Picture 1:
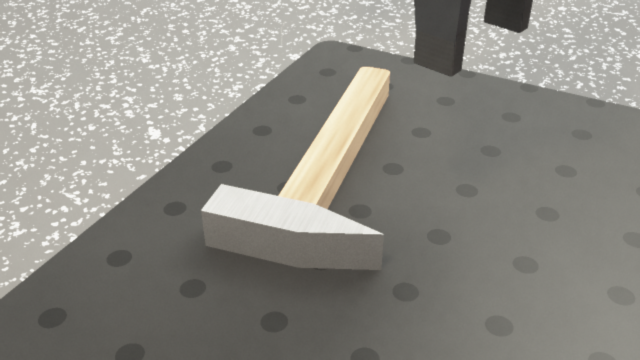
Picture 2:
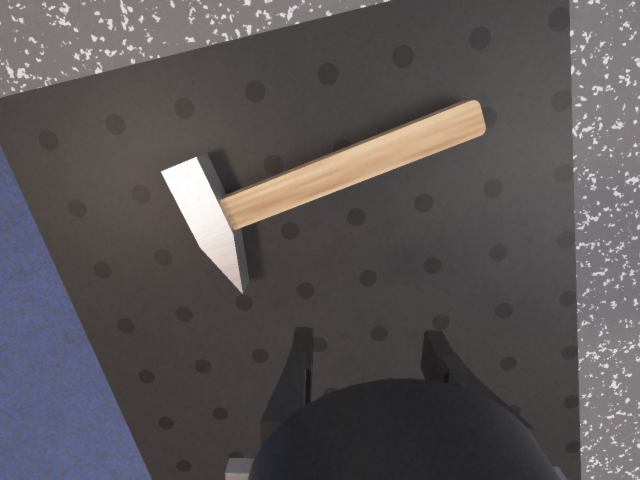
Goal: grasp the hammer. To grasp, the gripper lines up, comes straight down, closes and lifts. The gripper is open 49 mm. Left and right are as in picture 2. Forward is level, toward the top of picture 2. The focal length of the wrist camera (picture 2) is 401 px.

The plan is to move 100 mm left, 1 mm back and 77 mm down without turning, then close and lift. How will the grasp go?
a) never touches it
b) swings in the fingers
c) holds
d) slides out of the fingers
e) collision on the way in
e

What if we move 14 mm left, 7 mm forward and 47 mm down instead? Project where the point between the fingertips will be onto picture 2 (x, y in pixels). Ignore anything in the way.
[334, 289]

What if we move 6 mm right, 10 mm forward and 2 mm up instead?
[383, 330]
